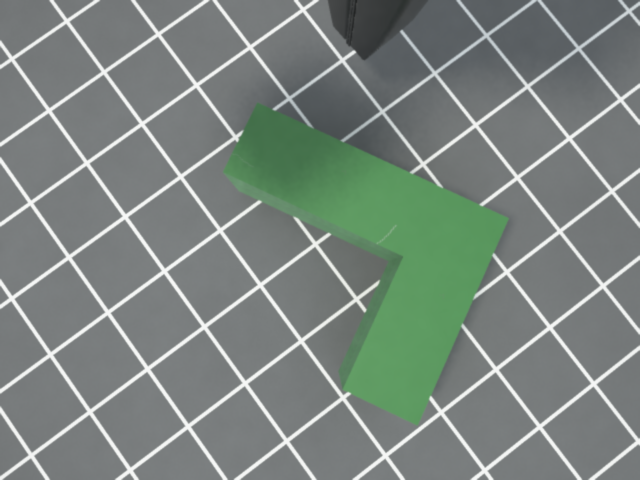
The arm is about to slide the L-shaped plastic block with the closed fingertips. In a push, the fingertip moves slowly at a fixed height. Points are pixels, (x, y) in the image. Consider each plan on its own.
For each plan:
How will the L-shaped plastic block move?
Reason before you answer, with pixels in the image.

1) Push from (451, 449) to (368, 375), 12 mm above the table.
Center of mass: (374, 247)
Looking along the push, its line passes 36 mm left of the center of mass.
Pushing on the left turns it clockwise.
Answer: It slides, and turns clockwise by about 20° (seen from above).

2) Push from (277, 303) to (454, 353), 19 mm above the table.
Center of mass: (374, 247)
Looking along the push, its line passes 29 mm right of the center of mass.
Pushing on the right turns it counterclockwise.
Answer: It slides, and turns counterclockwise by about 45° (seen from above).

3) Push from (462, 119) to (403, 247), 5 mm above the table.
Center of mass: (374, 247)
Looking along the push, its line passes 11 mm left of the center of mass.
Pushing on the left turns it clockwise.
Answer: It slides, and turns clockwise by about 25° (seen from above).
